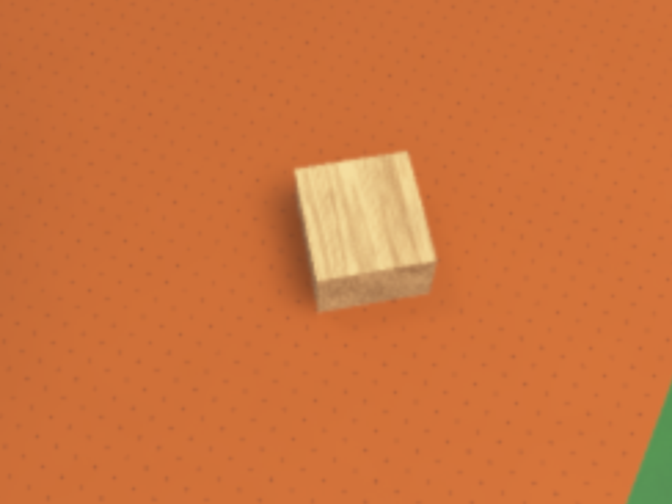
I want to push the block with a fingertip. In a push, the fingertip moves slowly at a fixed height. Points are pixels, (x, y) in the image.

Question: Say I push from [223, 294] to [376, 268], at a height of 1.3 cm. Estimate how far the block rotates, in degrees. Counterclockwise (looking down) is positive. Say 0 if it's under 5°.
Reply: 46
